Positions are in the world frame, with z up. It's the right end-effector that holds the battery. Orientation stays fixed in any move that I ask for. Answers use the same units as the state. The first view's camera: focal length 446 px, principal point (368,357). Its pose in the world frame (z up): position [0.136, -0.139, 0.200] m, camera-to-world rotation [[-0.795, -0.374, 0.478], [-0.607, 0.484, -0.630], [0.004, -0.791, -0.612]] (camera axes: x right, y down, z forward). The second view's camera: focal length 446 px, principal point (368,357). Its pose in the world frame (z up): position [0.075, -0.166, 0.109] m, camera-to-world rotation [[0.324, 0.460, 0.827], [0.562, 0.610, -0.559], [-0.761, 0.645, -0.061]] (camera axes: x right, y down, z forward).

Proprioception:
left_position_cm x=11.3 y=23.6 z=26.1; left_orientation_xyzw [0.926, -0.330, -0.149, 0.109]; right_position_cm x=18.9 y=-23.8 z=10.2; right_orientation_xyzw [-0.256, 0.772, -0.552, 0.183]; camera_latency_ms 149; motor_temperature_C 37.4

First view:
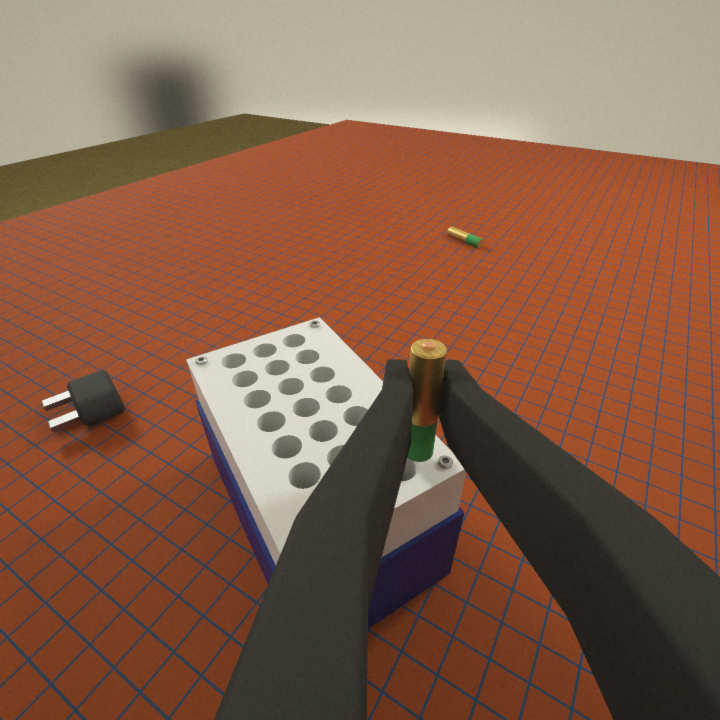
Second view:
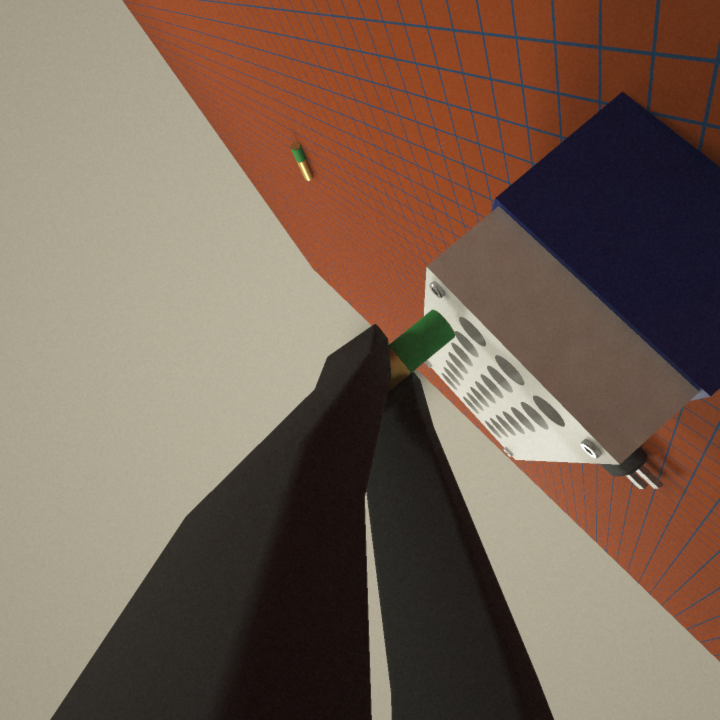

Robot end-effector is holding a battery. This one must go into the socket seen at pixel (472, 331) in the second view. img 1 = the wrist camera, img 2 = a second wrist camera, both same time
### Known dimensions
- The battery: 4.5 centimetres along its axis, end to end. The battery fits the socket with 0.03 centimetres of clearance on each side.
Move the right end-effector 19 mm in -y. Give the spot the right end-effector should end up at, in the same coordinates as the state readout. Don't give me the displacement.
x=18.9 y=-25.7 z=10.2
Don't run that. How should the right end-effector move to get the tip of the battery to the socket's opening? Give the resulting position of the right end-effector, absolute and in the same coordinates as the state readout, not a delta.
x=19.1 y=-23.1 z=9.8
